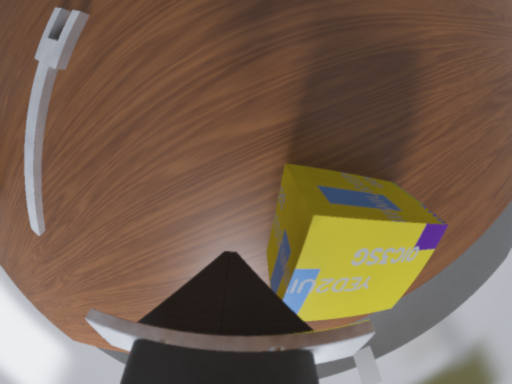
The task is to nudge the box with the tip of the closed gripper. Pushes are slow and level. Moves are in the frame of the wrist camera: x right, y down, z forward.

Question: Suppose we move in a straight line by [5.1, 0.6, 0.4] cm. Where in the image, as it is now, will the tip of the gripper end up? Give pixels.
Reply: [325, 260]

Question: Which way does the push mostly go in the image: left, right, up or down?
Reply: right

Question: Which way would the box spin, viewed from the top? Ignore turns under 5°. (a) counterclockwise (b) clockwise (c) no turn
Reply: c
